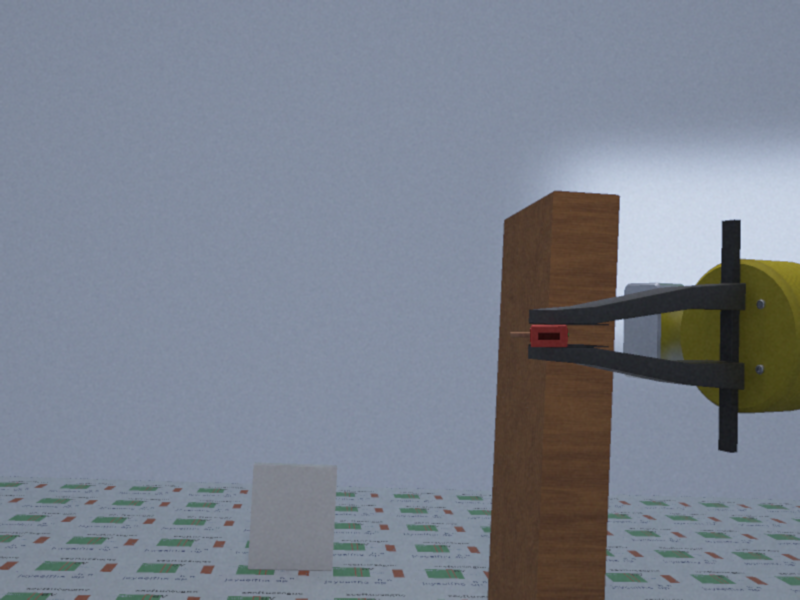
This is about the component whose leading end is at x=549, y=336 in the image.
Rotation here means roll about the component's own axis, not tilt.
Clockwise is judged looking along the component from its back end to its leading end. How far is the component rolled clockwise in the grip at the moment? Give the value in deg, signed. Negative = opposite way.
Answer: +2
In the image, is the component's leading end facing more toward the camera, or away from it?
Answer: toward
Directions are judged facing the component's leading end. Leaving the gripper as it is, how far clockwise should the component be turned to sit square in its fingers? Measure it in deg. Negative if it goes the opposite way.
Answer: +2
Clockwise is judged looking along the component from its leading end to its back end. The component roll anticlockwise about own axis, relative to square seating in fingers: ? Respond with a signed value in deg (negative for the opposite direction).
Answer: +2
